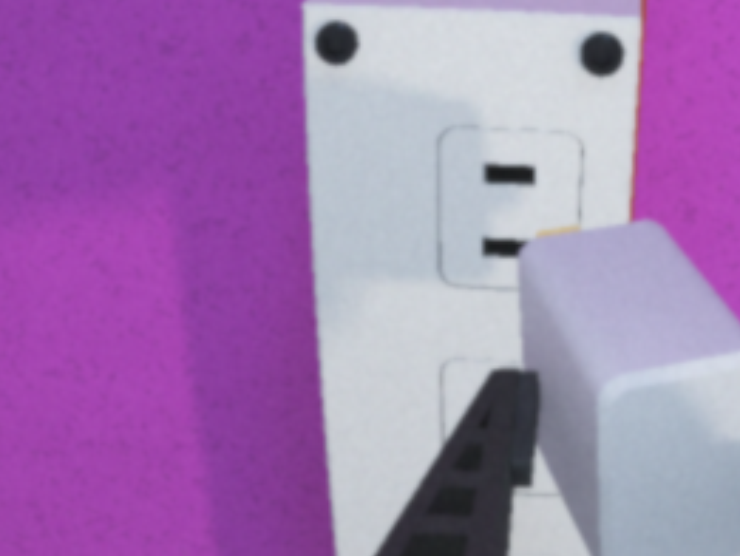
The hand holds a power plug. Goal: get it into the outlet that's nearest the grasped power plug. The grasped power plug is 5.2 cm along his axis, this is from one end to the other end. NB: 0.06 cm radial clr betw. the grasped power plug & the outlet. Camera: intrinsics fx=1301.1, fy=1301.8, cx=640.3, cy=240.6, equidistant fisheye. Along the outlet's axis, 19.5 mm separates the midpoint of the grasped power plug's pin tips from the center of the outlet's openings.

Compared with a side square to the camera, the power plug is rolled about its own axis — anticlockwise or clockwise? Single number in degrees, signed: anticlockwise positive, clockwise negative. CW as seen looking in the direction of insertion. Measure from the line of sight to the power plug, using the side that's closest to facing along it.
-26

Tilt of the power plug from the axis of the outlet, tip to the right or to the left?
left

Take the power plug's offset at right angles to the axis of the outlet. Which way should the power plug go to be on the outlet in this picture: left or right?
left

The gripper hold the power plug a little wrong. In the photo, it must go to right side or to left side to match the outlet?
Left side

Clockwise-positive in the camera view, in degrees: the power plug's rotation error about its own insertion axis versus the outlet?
-4°

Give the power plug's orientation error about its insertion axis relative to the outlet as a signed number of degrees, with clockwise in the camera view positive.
-4°

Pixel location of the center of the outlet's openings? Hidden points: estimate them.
(508, 211)

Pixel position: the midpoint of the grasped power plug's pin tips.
(557, 271)

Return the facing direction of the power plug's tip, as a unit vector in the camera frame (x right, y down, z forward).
[-0.33, -0.43, 0.84]

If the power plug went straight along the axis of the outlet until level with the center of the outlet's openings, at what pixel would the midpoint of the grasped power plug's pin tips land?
(564, 214)

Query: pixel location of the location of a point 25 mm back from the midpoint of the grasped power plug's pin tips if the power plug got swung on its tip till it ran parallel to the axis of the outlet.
(548, 362)
